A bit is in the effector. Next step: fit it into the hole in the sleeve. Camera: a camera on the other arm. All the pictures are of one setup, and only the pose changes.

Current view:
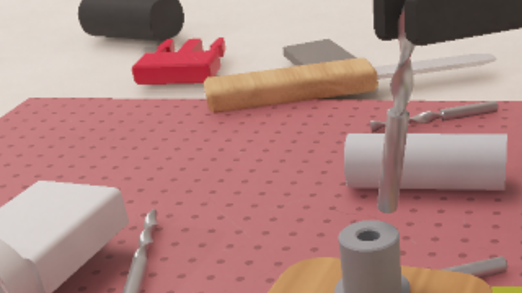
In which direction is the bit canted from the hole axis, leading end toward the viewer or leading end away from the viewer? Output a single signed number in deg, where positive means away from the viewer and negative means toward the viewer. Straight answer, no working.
6
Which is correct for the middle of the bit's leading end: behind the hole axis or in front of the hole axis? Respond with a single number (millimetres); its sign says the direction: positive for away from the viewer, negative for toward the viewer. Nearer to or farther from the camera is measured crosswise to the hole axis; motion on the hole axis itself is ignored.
5.8
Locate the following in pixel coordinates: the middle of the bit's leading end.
[387, 209]
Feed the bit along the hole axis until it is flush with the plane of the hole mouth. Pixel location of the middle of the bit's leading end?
[387, 220]
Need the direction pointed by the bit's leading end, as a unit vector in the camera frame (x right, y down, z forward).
[-0.09, 0.75, 0.66]

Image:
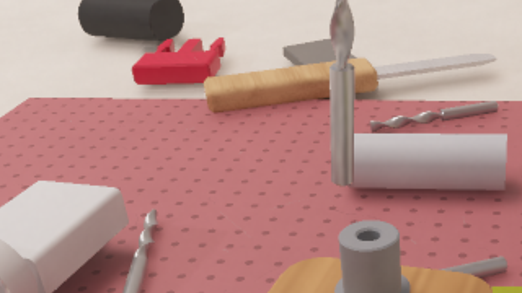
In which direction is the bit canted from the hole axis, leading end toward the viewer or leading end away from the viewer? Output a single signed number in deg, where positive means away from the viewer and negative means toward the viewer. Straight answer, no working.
1
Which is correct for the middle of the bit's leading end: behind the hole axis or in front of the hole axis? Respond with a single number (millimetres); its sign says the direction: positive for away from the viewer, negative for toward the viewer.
-5.2
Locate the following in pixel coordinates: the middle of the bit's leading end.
[342, 182]
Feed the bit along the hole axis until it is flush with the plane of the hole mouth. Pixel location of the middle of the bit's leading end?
[348, 247]
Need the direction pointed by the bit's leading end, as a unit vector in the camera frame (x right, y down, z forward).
[-0.02, 0.81, 0.59]

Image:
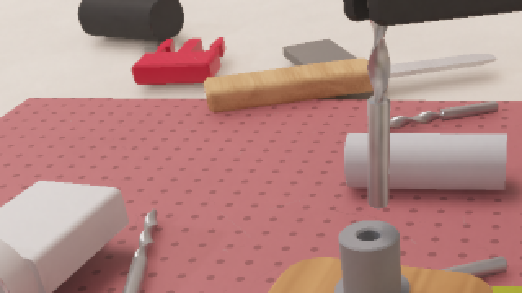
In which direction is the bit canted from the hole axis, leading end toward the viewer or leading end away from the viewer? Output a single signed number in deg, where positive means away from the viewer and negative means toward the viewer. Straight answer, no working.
1
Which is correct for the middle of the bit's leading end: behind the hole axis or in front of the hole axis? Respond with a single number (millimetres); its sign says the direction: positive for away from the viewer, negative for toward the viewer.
2.6
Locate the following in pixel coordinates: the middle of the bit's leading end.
[378, 204]
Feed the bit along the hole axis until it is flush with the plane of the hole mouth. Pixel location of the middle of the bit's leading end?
[379, 227]
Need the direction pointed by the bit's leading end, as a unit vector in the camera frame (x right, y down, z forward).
[0.00, 0.81, 0.59]

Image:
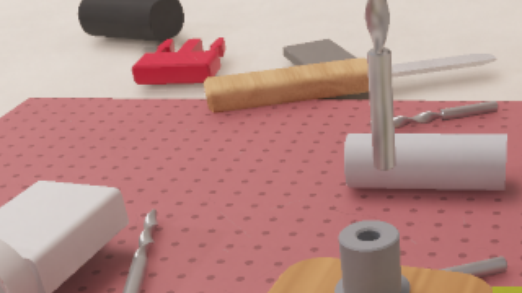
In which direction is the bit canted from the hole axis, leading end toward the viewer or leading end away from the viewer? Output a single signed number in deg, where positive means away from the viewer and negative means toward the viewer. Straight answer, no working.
0
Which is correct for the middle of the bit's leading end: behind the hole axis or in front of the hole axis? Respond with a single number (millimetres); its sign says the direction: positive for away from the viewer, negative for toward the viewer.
-1.7
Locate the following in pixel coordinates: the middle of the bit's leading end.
[384, 167]
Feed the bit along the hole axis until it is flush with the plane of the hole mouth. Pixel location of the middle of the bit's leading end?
[388, 236]
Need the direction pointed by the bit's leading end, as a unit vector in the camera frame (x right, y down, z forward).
[0.05, 0.81, 0.58]

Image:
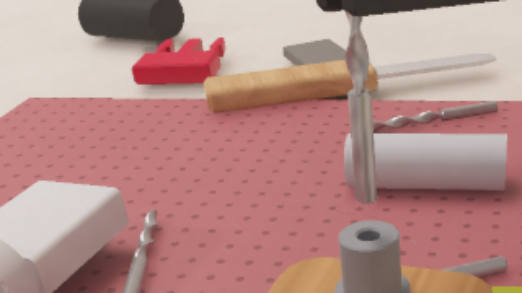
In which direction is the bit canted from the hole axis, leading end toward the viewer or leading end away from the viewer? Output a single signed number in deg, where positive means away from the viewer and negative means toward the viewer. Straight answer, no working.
0
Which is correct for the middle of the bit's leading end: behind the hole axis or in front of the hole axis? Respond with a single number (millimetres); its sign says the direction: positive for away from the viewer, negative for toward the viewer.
0.0
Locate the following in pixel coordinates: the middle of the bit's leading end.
[366, 200]
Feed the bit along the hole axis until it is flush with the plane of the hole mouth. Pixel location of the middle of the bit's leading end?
[368, 234]
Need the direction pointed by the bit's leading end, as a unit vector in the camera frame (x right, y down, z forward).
[0.05, 0.81, 0.58]
